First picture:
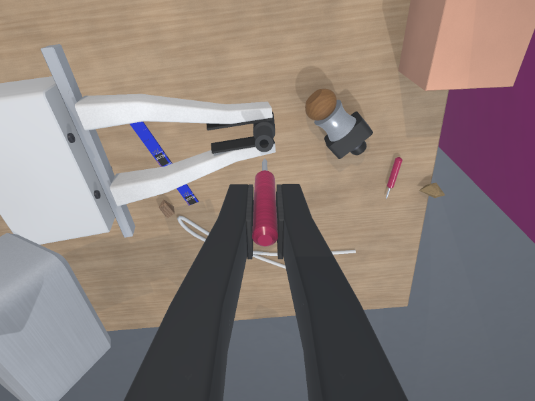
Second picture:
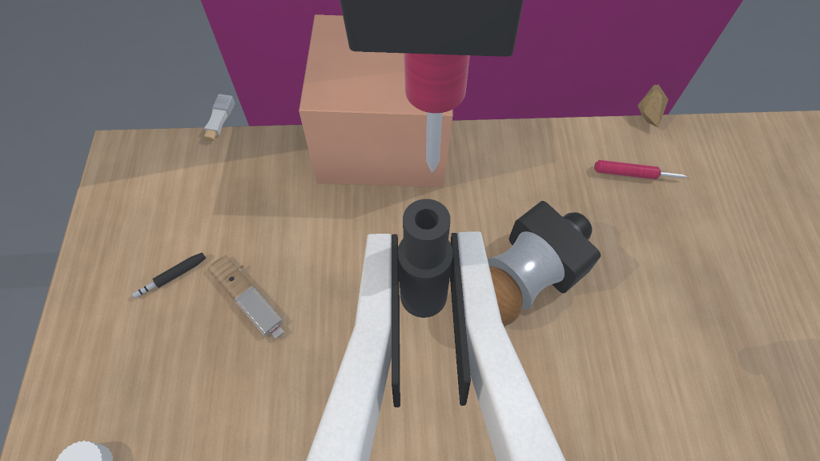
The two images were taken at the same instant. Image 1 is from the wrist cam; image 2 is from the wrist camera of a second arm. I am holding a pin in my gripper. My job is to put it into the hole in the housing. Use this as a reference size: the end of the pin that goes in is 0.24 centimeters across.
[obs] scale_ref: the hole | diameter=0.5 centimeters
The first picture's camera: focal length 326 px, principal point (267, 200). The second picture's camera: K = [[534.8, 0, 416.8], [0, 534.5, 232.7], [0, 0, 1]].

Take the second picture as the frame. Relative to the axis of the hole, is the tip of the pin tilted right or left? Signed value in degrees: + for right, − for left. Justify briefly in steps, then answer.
Tip at (432, 171)
20 mm back along its center line: (435, 94)
If it were straight, that would be at (436, 94)
The difference has a component of 0.8 px left
At about 6.7 px/mm, that's 0.8 / 6.7 = 0.1 mm
Its rear end leans asin(0.1 / 20) = 0° that way
Answer: 0

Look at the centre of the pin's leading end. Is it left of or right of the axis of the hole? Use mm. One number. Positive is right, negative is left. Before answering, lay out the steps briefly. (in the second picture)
Tip at (432, 171), hole at (426, 219)
Gap along the axis ≈ 16.7 mm
Pushed straight in, it lands at (430, 218)
Its miss has a component of 3.3 px right
Scale that way ≈ 4.78 px/mm
Offset = 3.3 / 4.78 = 0.7 mm
Answer: 0.7
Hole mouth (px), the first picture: (264, 143)
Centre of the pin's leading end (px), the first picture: (264, 158)
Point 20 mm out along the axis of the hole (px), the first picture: (264, 160)
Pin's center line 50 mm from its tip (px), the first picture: (265, 218)
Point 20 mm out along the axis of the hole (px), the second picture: (428, 162)
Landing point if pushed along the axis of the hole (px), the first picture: (264, 144)

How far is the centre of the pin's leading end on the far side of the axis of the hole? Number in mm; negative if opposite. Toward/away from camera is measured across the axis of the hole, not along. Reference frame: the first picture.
0.7
